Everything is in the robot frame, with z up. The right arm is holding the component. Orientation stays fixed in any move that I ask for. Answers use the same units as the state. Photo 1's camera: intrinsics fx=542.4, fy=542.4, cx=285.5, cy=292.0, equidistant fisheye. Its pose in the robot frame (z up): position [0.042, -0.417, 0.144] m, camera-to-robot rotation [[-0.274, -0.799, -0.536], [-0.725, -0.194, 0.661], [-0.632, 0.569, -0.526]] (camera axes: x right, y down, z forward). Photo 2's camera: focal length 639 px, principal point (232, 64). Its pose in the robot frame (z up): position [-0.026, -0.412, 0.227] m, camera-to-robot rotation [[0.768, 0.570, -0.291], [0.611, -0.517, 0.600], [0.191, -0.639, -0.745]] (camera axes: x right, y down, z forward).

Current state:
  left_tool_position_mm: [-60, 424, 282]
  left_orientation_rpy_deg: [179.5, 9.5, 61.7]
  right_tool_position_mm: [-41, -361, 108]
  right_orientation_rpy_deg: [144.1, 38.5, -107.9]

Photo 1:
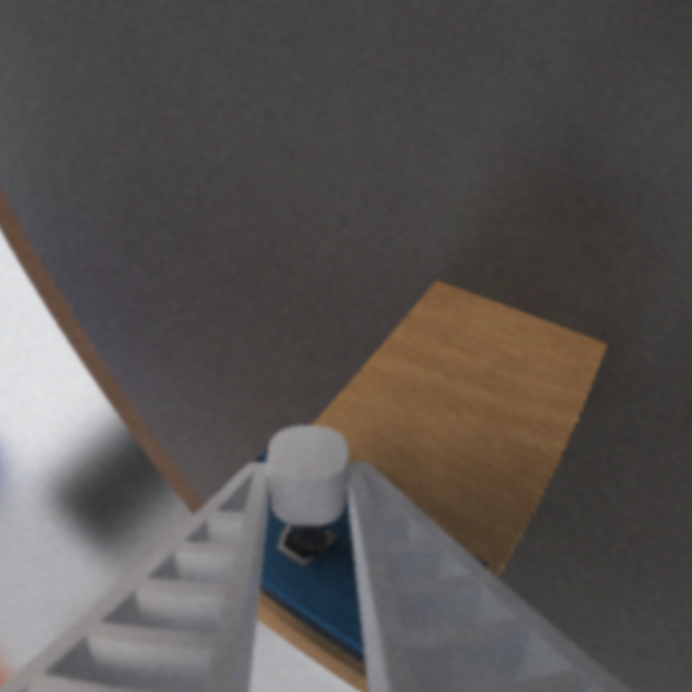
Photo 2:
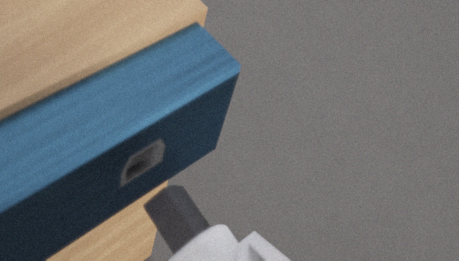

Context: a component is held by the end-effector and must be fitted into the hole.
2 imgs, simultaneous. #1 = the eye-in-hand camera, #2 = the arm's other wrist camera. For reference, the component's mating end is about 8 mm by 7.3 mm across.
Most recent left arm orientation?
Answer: [179.5, 9.5, 61.7]
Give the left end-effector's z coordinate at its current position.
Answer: 282
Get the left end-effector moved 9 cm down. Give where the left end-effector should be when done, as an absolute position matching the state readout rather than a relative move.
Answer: [-60, 424, 192]
